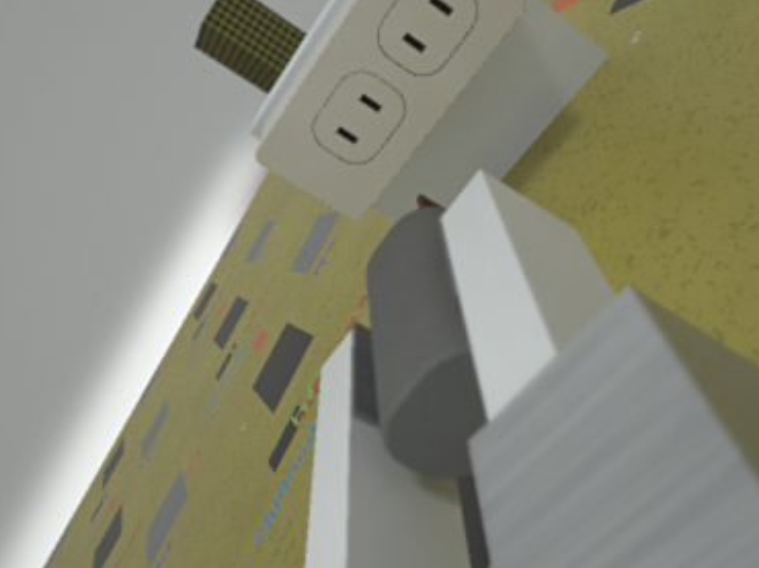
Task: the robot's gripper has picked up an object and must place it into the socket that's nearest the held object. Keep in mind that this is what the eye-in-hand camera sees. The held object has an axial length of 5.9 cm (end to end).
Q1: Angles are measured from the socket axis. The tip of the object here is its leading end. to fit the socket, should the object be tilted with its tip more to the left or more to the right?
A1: right
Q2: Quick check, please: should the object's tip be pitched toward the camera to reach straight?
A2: Yes
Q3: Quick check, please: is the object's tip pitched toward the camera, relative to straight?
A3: No
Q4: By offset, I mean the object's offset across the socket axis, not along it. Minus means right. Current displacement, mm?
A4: -11 mm
